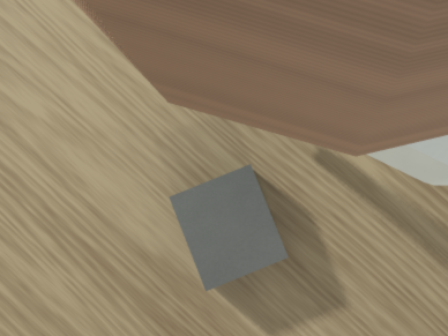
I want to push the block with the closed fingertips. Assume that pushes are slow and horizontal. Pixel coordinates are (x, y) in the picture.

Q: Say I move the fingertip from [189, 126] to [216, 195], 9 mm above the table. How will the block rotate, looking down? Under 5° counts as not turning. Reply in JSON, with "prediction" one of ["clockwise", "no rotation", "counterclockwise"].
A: {"prediction": "no rotation"}
